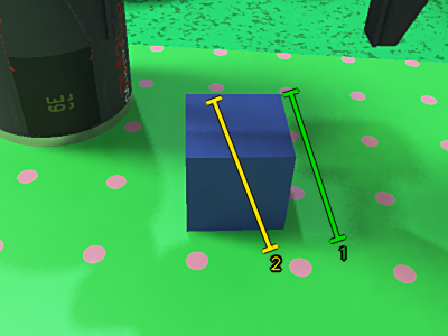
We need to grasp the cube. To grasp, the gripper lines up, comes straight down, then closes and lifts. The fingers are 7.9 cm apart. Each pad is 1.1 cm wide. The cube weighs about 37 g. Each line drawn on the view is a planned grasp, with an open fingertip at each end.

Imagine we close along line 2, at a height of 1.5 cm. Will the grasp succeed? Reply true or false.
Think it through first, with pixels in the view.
Open fingertips: (213, 100) and (270, 248)
Way in: clear.
The fingers overlap it by 1.9 cm from their tips.
Width at the pads: 3.6 cm
Once gripped, the pads press on it about 10° from head-on.
Weight: about 37 g
Center of mass: (234, 161), 0.2 cm horizontally from the middle of where it's gripped
The pads can hold that.
Answer: true
